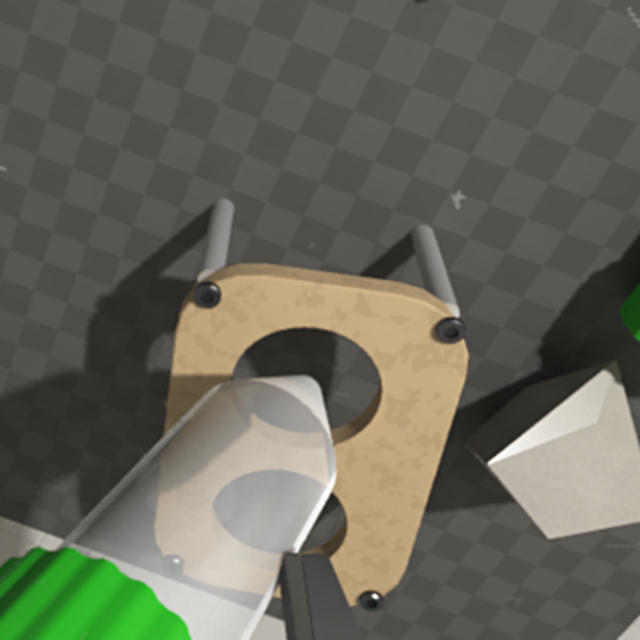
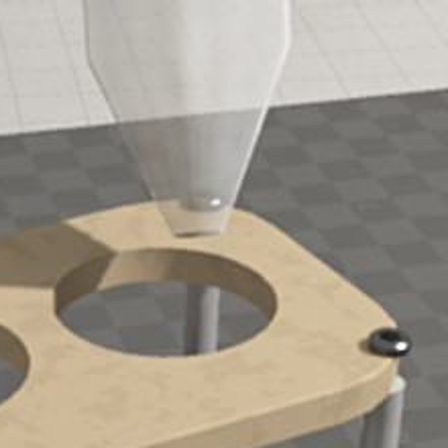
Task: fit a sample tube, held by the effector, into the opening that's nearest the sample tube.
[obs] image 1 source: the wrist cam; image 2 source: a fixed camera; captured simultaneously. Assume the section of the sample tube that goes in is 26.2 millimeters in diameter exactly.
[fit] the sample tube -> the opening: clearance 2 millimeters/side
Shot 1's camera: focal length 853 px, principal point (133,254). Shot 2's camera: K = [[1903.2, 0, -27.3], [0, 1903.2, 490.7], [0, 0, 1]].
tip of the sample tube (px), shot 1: (304,390)
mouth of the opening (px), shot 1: (305,390)
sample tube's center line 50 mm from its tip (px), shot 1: (192,541)
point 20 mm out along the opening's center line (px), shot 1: (306,455)
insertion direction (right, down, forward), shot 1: [0.16, -0.46, 0.87]
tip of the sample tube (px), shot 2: (197,234)
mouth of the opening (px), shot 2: (164,299)
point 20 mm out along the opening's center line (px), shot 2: (168,161)
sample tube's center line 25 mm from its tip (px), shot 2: (186,41)
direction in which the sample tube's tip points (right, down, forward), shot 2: [0.08, 0.97, 0.24]
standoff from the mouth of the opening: 8 mm
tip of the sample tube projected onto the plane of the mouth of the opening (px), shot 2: (195,287)
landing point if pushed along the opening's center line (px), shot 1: (303,367)
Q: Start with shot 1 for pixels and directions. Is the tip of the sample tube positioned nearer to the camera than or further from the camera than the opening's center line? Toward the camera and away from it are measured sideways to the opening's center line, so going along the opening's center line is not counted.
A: nearer
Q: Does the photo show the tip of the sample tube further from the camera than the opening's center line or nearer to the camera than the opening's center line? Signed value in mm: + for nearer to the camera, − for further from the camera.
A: 6
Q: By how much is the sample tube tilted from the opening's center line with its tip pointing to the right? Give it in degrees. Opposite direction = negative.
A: 18.7
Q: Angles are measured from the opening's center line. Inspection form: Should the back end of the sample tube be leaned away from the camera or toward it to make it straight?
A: The back end should be leaned 9.2° away from the camera.
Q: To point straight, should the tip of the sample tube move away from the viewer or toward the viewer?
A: toward
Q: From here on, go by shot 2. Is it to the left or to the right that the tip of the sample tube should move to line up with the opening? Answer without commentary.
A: left
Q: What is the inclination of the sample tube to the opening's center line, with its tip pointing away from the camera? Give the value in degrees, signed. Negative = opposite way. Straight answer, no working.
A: -20.1
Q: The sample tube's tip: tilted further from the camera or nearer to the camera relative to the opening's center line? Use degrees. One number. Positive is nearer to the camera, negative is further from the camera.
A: 20.1
